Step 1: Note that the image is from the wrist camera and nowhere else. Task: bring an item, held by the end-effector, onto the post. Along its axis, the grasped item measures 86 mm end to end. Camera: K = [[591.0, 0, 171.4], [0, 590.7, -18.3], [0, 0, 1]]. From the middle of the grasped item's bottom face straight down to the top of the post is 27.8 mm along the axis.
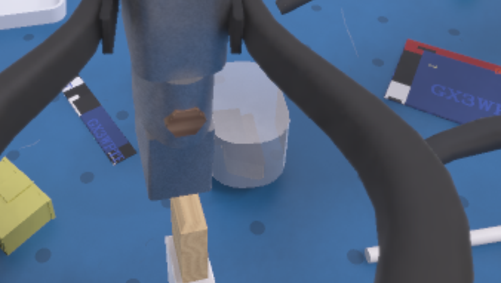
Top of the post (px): (187, 203)
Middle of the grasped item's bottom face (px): (171, 158)
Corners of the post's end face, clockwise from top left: (176, 187), (189, 184), (199, 220), (185, 223)
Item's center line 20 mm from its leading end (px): (171, 104)
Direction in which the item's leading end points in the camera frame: [0.00, 0.83, 0.56]
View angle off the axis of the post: 35°
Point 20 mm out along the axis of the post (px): (186, 159)
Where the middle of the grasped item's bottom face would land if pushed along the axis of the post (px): (175, 220)

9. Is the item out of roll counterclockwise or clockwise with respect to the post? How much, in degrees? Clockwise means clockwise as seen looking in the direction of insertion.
0°

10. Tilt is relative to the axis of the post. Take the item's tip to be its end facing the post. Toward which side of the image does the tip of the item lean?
Left

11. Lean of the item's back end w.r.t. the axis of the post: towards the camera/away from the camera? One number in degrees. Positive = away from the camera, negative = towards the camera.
0

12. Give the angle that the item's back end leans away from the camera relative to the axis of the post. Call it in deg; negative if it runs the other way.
0

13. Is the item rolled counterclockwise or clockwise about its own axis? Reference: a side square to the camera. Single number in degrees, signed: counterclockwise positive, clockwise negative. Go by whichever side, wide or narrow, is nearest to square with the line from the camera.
11

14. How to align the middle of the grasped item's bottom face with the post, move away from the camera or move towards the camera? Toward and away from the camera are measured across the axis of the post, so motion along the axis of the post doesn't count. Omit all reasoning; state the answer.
Away

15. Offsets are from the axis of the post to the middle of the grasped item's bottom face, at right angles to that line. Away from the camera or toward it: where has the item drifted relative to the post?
Toward it
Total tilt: 2°
